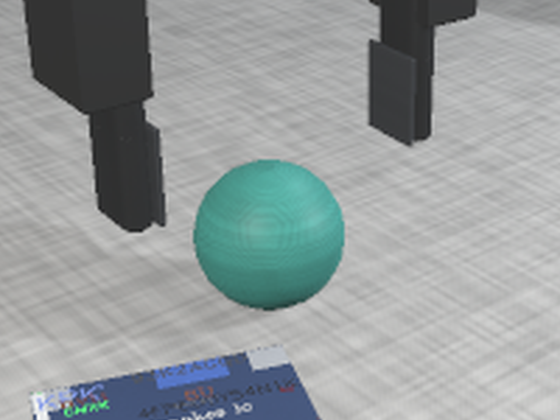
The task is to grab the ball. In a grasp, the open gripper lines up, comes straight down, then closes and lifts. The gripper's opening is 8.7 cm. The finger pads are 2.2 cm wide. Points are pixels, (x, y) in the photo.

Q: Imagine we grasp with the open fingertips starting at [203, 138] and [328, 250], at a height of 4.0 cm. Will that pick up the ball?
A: No
